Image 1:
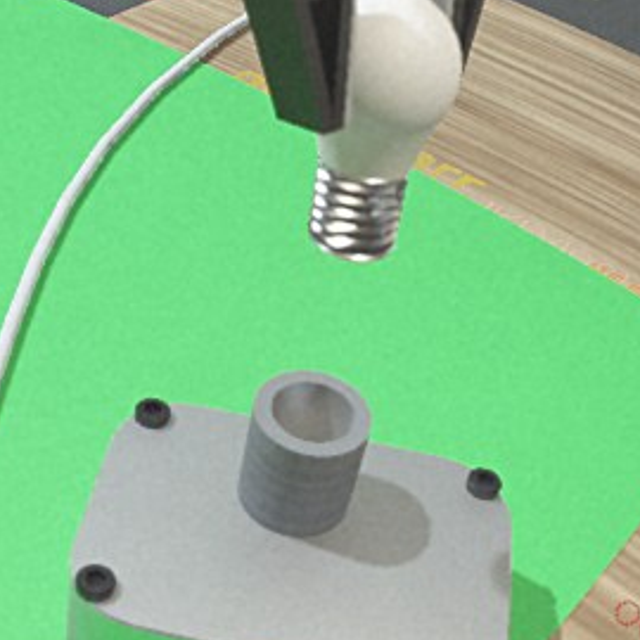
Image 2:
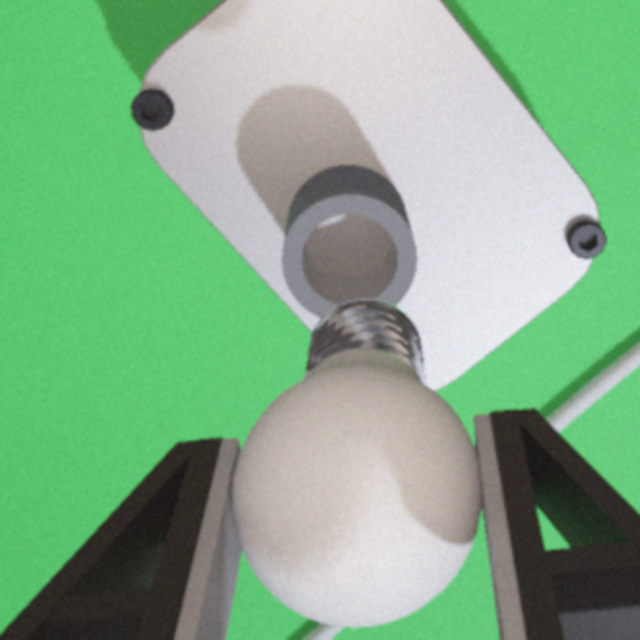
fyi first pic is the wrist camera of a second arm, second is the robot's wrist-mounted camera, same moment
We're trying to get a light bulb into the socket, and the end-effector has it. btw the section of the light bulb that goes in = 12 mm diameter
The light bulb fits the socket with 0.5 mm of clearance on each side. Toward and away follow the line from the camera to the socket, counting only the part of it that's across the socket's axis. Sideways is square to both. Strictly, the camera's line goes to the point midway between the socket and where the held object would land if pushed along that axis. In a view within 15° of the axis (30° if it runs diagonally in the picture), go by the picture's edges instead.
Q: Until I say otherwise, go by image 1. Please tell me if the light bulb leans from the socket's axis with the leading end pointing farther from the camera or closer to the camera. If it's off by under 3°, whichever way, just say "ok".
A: Closer

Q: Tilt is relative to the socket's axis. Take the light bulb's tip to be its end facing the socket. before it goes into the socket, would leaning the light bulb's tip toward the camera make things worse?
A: yes
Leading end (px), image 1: (350, 240)
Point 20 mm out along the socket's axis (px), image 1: (336, 307)
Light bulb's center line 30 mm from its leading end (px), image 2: (356, 533)

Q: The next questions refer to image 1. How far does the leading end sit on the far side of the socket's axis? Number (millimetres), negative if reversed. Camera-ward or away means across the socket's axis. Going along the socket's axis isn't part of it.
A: -1.5

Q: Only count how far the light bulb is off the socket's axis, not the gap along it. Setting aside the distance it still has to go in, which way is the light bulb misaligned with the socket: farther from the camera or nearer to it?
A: Nearer
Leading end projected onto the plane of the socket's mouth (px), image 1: (311, 418)
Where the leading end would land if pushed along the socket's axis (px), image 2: (358, 254)
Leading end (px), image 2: (366, 348)
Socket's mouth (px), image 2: (350, 260)
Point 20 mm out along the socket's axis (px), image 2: (352, 314)
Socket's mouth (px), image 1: (313, 411)

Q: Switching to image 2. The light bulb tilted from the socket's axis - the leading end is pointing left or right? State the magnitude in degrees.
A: Right, 4°

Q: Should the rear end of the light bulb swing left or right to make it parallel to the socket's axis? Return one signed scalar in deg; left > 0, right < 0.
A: -4
